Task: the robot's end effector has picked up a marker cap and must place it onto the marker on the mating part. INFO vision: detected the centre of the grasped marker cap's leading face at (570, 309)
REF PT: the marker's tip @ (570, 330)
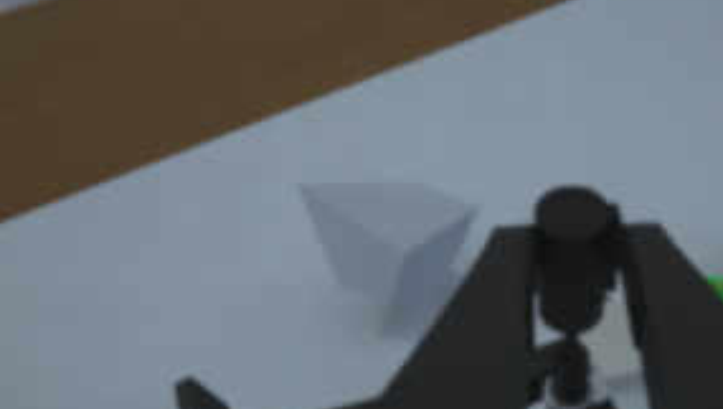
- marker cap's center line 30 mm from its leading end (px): (571, 216)
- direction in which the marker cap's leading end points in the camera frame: [0.01, 0.66, 0.75]
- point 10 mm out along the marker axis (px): (571, 304)
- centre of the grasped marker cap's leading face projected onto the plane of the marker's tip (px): (570, 329)
